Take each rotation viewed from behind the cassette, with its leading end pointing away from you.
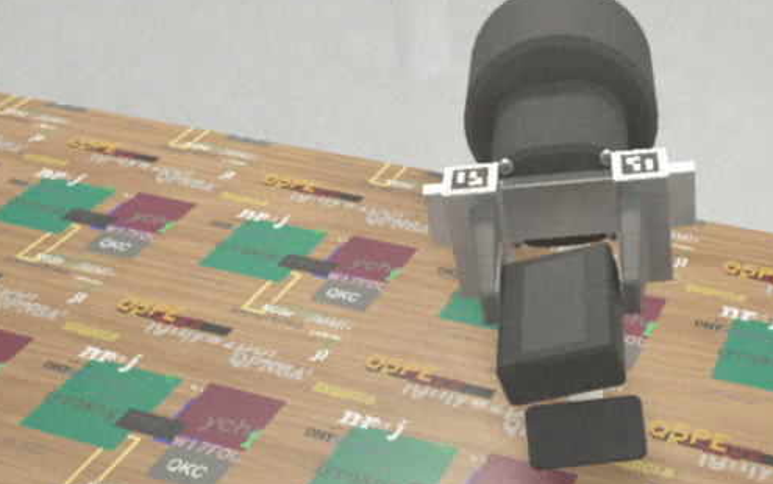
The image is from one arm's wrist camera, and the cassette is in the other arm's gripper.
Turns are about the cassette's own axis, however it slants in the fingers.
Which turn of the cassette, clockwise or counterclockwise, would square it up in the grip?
counterclockwise
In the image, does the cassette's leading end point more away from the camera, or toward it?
toward
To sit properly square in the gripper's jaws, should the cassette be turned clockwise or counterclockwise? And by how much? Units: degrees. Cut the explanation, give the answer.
10° counterclockwise
